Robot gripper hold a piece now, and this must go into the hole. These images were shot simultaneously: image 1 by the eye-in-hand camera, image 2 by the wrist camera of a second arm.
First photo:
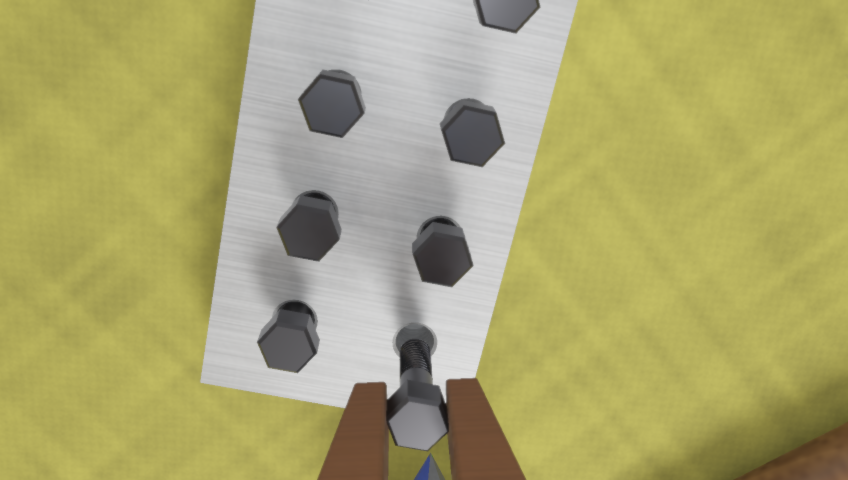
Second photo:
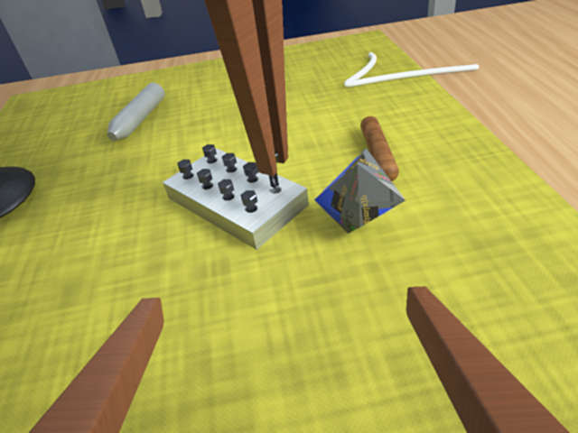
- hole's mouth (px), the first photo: (414, 342)
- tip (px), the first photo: (415, 351)
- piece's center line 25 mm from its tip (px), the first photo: (418, 425)
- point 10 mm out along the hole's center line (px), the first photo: (415, 368)
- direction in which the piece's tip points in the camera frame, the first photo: [-0.03, -0.34, 0.94]
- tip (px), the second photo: (274, 185)
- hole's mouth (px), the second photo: (275, 189)
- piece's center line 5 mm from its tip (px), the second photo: (273, 179)
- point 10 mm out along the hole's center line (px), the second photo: (273, 177)
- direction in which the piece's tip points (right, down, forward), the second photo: [0.11, 0.75, 0.66]
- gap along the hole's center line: 3.7 mm
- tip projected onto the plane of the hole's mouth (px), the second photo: (275, 189)
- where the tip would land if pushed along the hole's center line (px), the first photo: (414, 342)
